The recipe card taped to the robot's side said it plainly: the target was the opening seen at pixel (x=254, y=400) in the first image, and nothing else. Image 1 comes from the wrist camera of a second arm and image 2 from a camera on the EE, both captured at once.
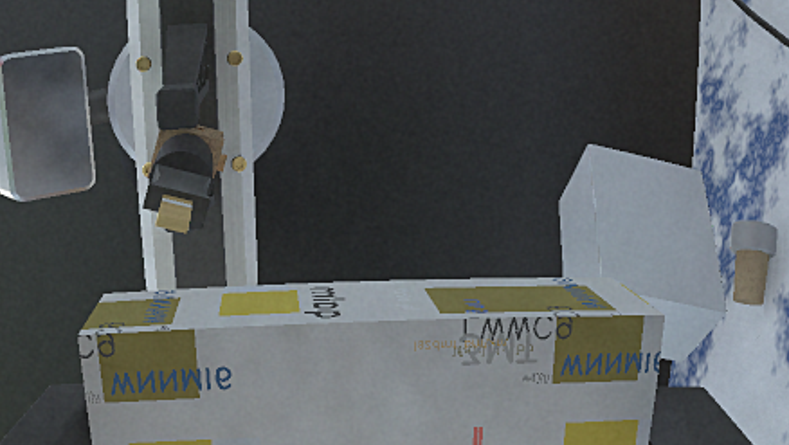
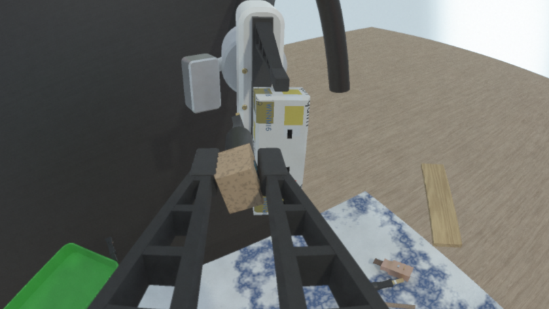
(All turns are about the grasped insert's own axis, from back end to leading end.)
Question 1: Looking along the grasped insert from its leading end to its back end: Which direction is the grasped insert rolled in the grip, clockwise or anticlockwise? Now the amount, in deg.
clockwise, 18 deg
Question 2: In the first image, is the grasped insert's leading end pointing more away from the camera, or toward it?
toward
